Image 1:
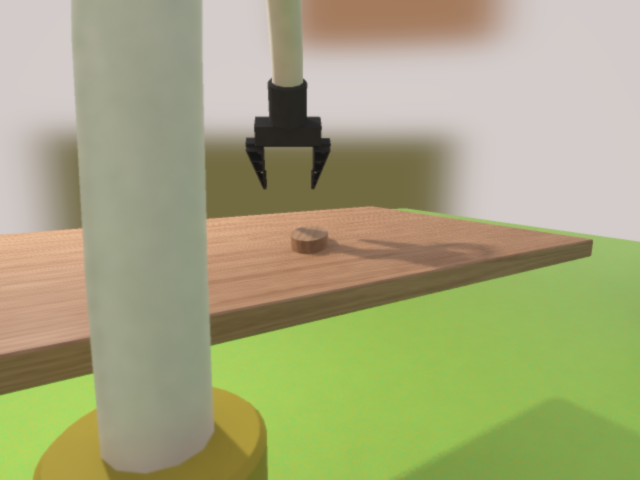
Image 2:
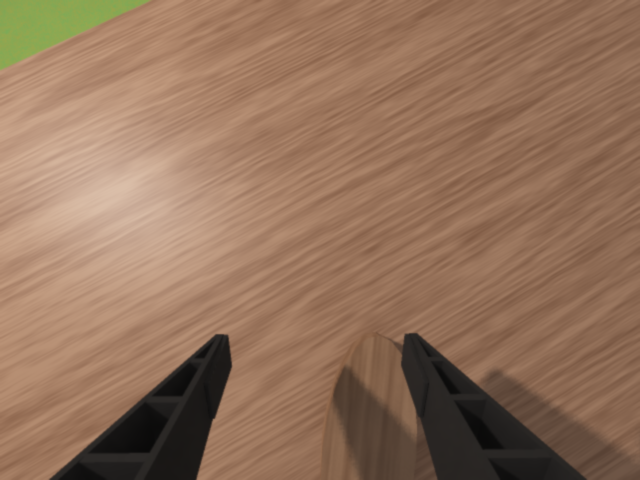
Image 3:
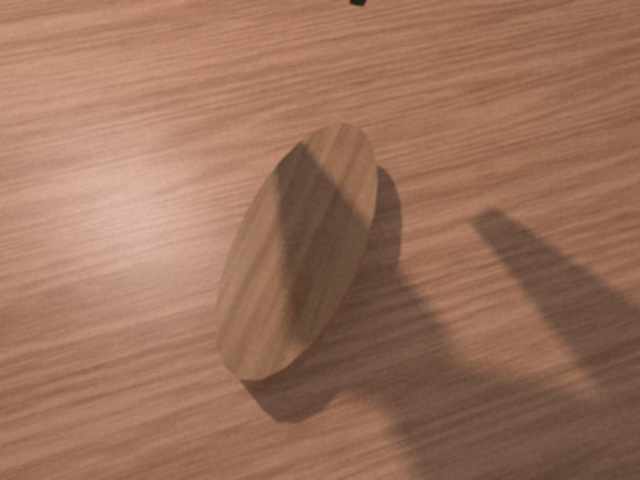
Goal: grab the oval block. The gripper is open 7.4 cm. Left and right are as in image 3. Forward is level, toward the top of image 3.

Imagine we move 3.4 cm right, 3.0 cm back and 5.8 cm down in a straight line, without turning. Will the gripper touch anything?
No
